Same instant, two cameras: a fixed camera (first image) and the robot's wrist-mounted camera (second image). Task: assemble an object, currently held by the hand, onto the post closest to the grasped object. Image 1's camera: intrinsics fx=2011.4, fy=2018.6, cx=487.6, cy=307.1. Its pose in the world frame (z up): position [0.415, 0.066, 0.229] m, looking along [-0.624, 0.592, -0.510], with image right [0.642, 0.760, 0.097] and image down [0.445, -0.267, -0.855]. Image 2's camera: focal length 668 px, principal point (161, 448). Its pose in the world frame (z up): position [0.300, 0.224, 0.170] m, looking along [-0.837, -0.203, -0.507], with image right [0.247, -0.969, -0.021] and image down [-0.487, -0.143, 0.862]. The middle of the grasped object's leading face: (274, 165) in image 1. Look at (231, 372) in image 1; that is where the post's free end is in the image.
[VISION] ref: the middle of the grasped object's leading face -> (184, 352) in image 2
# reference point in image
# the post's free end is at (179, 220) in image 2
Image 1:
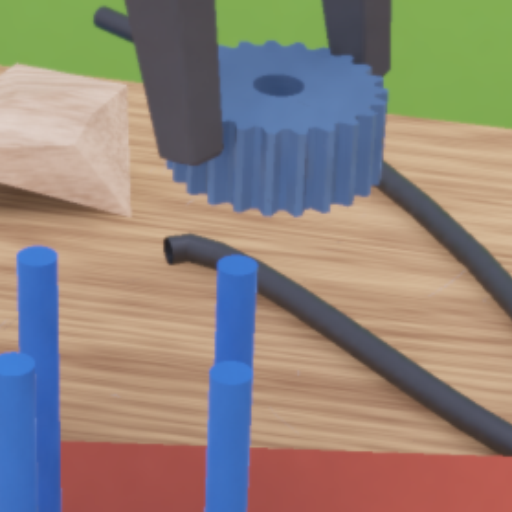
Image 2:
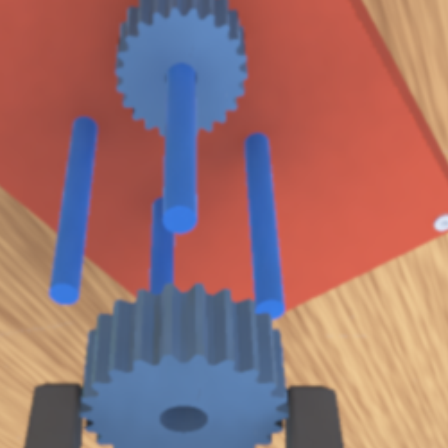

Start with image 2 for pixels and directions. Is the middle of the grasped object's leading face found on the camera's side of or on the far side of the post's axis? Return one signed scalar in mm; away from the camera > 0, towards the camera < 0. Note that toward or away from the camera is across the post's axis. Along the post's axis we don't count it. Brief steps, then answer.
Image 2: leading end at (184, 352), post at (179, 220)
Image 1: leading end at (274, 165), post at (231, 372)
Let g be the gap along the axis, d the offset away from image 2's camera, and s the offset to the right in image 2
s ≈ 0.8 mm
In image 2 it looks 17.9 mm out along the axis: 0.65 g + 0.76 d = 17.9
In image 1 it looks 4.6 mm across the axis (right is positive): -0.77 d - 0.63 s = 4.6
Solving: g = 35.3 mm, d = -6.6 mm
Answer: -6.6
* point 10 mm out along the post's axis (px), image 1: (233, 311)
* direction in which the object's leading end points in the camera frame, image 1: [-0.10, 0.85, 0.51]
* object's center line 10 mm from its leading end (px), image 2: (183, 411)
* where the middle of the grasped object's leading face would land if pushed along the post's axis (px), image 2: (184, 188)
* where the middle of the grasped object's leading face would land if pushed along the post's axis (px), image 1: (263, 392)
